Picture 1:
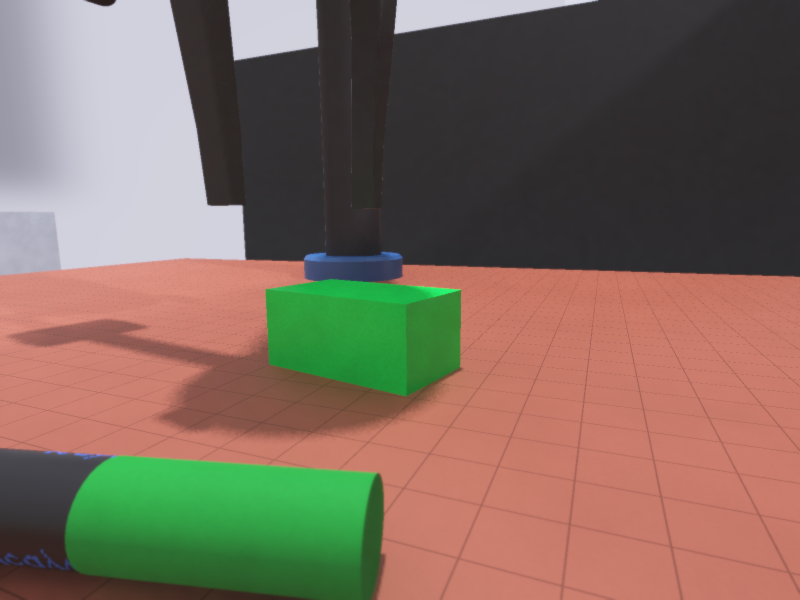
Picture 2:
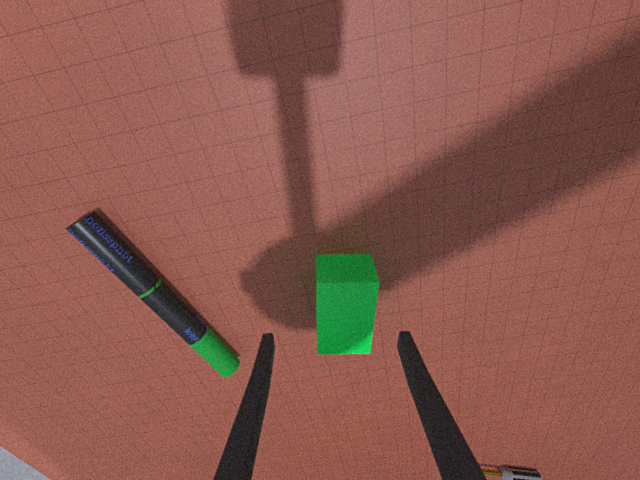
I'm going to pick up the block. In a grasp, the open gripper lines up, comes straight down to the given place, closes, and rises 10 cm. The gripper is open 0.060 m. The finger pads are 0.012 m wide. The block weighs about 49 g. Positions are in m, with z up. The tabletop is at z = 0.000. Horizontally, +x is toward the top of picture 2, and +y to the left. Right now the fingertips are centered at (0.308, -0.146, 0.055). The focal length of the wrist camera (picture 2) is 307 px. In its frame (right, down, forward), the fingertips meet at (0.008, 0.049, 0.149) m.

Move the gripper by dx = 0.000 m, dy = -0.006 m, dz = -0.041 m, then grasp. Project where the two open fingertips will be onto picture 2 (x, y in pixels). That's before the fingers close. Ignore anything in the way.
(291, 286) and (391, 284)

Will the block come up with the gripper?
Yes.
